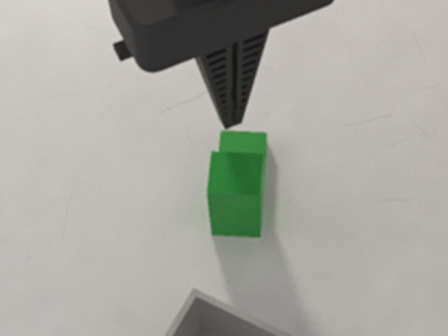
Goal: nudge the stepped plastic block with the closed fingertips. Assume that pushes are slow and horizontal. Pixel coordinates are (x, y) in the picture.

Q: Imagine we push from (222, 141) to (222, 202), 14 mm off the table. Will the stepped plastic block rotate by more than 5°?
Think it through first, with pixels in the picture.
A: In the picture, it goes mostly down.
The center of mass is at (237, 188). Projected to the push's height, it's at (238, 195).
The push's line passes left of the center of mass.
Pushing down, left of the center of mass, turns it counterclockwise.
Answer: Yes.
